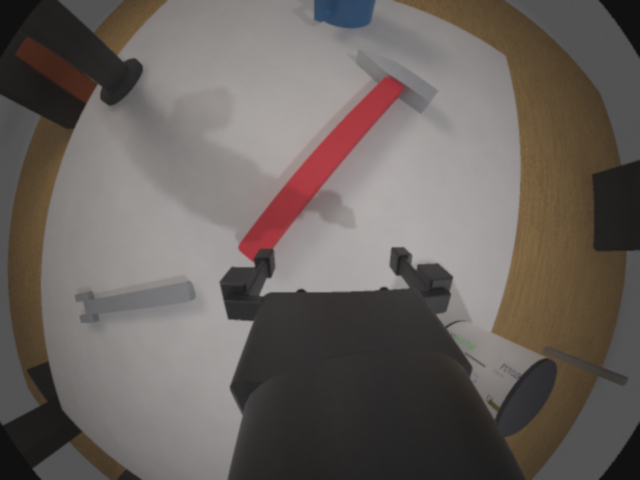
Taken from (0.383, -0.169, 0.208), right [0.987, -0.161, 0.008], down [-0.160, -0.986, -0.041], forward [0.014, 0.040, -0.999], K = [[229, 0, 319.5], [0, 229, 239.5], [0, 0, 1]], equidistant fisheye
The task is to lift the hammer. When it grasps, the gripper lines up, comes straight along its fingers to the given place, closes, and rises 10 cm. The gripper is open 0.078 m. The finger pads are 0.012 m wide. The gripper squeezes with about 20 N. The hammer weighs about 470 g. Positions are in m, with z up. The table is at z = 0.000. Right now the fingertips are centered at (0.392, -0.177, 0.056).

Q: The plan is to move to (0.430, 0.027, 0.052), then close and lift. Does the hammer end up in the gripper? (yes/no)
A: no

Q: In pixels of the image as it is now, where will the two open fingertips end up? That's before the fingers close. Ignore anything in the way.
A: (293, 42) and (372, 44)

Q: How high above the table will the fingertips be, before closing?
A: 0.052 m
